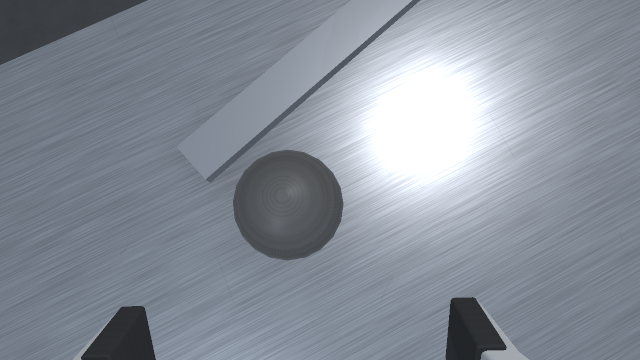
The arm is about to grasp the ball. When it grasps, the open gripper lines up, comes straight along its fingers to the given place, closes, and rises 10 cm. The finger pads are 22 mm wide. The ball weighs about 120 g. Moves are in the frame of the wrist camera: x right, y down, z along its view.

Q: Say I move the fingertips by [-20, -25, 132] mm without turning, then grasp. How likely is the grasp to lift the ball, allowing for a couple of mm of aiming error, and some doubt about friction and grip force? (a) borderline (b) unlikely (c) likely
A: c

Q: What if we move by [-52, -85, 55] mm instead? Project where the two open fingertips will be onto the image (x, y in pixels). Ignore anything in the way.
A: [95, 114] and [299, 107]

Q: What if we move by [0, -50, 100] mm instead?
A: [226, 184] and [390, 179]

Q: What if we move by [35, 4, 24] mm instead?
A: [265, 319] and [513, 313]

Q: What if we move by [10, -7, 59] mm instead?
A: [226, 271] and [427, 266]

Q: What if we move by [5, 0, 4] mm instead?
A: [171, 331] and [457, 324]

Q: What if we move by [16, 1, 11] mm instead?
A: [207, 327] and [479, 320]

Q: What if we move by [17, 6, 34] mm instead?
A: [229, 317] and [460, 310]
